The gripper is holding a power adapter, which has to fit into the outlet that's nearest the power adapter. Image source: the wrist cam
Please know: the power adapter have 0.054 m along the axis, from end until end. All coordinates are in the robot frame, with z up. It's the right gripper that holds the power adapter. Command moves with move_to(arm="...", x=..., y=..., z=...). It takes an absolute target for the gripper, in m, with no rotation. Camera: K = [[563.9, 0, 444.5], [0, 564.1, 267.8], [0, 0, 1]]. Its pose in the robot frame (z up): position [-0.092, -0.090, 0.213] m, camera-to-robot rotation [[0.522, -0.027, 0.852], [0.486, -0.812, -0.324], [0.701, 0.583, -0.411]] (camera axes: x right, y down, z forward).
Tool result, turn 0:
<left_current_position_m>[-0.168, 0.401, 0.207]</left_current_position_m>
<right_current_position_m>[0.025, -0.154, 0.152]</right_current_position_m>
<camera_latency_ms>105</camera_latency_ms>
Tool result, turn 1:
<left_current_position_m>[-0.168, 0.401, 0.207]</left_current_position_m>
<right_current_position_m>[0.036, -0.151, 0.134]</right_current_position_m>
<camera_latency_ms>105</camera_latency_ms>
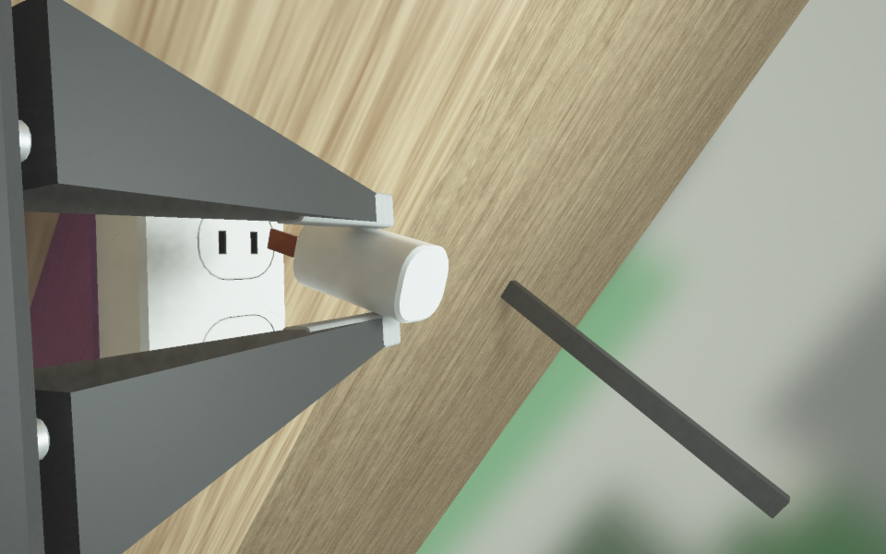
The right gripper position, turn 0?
[0.025, -0.154, 0.152]
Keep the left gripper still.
move_to(arm="left", x=-0.168, y=0.401, z=0.207)
